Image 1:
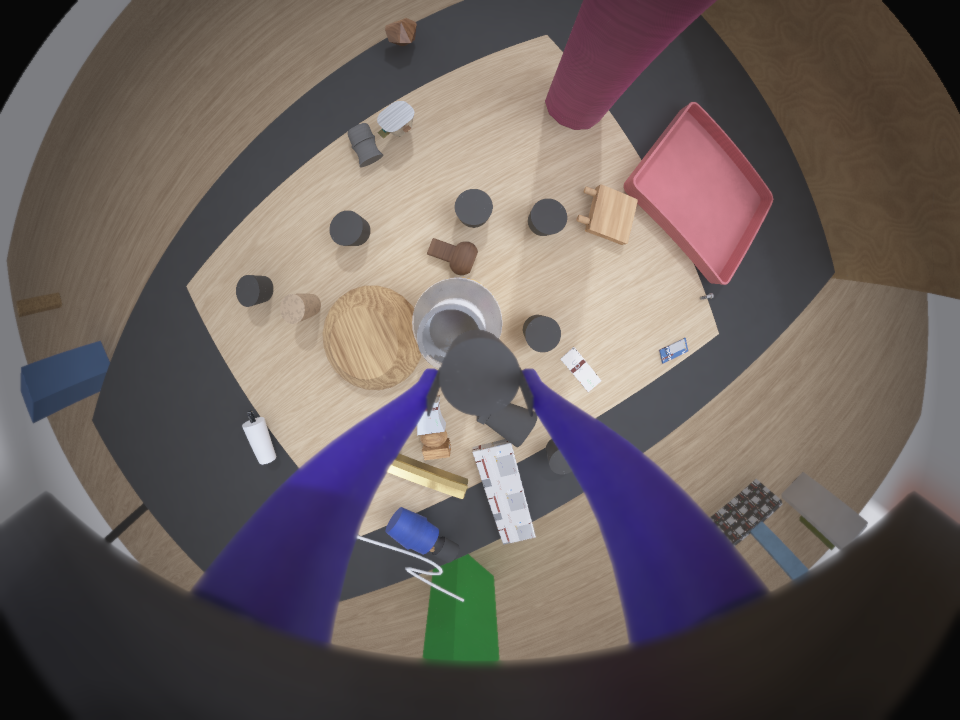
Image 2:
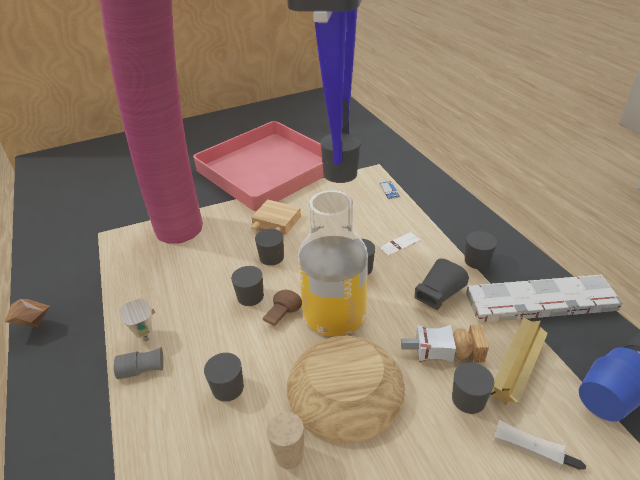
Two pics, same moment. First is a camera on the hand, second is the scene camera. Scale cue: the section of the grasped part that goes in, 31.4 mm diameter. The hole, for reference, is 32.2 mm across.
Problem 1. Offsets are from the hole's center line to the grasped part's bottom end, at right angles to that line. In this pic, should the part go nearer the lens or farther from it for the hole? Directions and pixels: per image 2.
Nearer
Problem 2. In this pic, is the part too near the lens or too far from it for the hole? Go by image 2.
Too far
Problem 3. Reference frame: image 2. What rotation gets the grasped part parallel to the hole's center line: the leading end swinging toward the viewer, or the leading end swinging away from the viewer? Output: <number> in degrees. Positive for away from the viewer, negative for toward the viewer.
2
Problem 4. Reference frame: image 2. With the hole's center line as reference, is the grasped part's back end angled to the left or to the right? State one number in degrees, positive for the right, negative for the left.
1
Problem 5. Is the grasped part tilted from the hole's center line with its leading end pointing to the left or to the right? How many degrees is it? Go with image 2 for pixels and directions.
Left, 1°
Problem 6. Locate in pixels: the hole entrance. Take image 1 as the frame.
[451, 338]
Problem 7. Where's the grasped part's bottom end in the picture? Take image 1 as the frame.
[476, 358]
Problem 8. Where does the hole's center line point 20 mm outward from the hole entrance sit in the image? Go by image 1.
[448, 345]
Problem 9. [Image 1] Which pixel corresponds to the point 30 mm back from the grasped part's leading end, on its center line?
[480, 377]
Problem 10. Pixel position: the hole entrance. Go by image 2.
[330, 202]
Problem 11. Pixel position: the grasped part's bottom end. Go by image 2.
[340, 174]
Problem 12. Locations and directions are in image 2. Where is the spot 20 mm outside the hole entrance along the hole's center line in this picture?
[330, 182]
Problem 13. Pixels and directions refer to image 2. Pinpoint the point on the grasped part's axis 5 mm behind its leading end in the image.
[340, 169]
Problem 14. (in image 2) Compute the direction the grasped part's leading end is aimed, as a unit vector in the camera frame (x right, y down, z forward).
[0.02, 0.79, 0.61]
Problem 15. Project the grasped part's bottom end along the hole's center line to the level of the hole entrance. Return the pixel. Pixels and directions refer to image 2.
[340, 193]
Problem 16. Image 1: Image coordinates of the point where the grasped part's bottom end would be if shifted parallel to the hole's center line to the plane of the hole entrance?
[476, 349]
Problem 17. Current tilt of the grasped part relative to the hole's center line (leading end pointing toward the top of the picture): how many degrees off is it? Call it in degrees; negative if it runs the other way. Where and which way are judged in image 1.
1
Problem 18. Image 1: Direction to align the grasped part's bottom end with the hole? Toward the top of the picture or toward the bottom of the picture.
Up
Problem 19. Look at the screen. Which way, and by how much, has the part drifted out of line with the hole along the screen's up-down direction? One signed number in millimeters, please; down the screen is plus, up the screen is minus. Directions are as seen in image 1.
+6.4 mm
